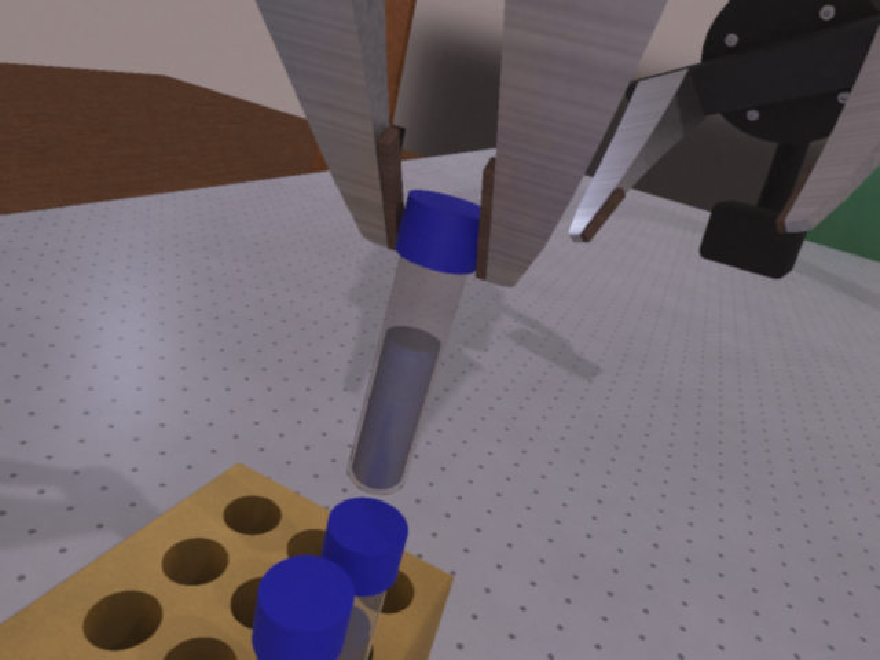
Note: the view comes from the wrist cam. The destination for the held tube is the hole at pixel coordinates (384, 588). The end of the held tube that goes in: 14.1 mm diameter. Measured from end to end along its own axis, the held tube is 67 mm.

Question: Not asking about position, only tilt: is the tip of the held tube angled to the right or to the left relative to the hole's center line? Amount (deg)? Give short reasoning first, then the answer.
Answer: Tip at (375, 477)
50 mm back along its center line: (429, 281)
If it were straight, that would be at (421, 281)
The difference has a component of 7.8 px to the right
At about 4.9 px/mm, that's 7.8 / 4.9 = 1.6 mm
Its top leans asin(1.6 / 50) = 2° that way, so its tip points to the left
Answer: Left, 2°
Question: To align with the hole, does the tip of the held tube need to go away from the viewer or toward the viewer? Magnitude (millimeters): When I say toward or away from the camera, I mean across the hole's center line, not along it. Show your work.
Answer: Tip at (375, 477), hole at (384, 588)
Gap along the axis ≈ 35.6 mm
Pushed straight in, it lands at (349, 587)
Its miss has a component of 7.6 px toward the viewer
Scale that way ≈ 3.03 px/mm
Offset = 7.6 / 3.03 = 2.5 mm
Answer: Away, 2.5 mm
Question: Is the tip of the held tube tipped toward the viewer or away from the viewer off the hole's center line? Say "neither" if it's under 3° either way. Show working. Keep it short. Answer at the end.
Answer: Tip at (375, 477)
50 mm back along its center line: (429, 281)
If it were straight, that would be at (421, 281)
The difference has a component of 1.4 px away from the viewer
At about 1.64 px/mm, that's 1.4 / 1.64 = 0.9 mm
Its top leans asin(0.9 / 50) = 1° that way, so its tip points toward the viewer
Answer: neither
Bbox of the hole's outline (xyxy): [354, 565, 414, 613]
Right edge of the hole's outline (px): (414, 595)
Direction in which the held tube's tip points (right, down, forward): [-0.26, 0.89, 0.38]
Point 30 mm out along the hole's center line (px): (408, 498)
